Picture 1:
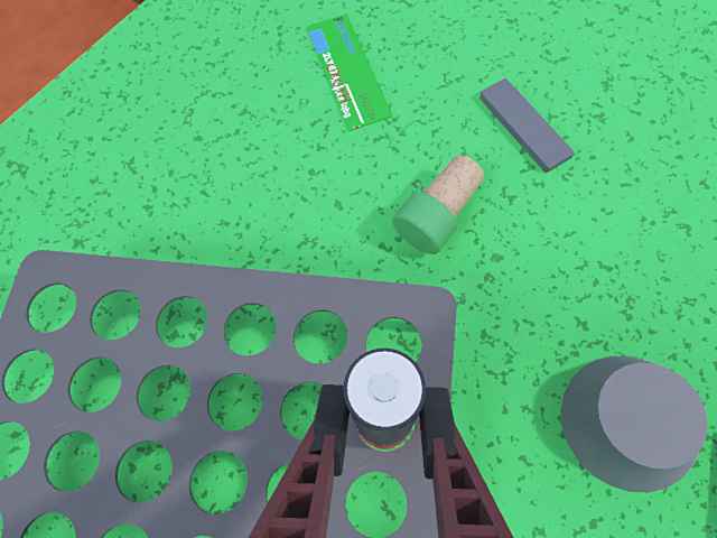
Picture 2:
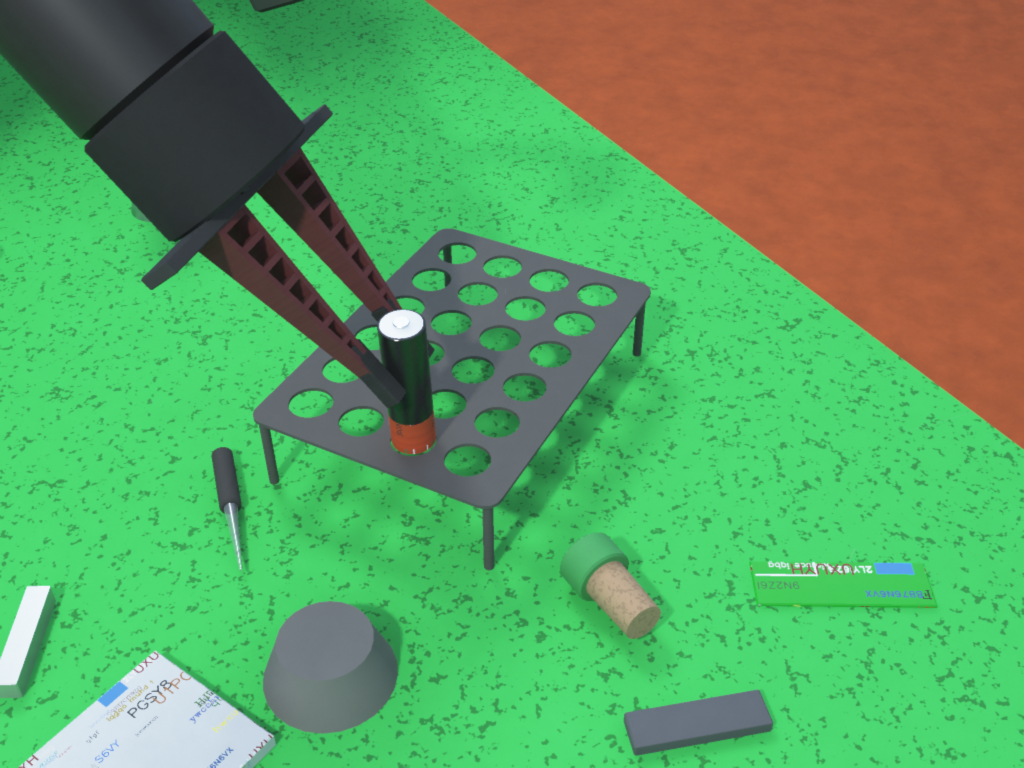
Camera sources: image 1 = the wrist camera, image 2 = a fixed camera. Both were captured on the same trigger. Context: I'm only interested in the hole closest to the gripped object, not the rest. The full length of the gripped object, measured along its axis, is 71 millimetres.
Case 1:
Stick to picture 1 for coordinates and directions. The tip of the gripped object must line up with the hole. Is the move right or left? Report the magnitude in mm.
0.4 mm right
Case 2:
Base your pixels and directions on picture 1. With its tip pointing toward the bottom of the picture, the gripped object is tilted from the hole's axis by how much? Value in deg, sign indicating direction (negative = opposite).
0
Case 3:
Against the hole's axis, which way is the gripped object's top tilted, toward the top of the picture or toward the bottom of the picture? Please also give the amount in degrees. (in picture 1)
0 degrees
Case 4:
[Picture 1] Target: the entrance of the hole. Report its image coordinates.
[385, 420]
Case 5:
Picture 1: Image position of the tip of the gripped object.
[384, 419]
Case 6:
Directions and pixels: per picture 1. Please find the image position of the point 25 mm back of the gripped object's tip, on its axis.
[384, 411]
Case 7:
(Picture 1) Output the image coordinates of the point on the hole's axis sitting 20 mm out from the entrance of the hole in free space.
[382, 413]
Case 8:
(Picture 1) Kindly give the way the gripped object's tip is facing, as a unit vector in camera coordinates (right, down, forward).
[0.04, 0.37, 0.93]
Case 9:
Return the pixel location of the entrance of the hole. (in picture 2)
[413, 439]
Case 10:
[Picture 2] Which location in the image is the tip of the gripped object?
[413, 438]
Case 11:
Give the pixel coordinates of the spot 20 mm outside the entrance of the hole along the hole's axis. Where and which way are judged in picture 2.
[411, 408]
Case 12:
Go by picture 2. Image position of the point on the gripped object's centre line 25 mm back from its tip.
[409, 399]
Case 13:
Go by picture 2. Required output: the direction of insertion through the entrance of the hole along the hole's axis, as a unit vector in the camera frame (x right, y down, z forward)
[0.00, 0.76, 0.65]
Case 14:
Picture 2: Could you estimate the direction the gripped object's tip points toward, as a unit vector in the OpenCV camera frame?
[0.02, 0.73, 0.68]
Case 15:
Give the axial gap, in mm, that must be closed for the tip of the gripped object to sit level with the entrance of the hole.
0.6 mm
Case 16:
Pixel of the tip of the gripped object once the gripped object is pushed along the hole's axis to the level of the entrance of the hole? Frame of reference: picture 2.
[413, 439]
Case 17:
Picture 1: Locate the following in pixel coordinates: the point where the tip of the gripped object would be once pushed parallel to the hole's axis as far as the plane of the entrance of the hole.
[384, 420]
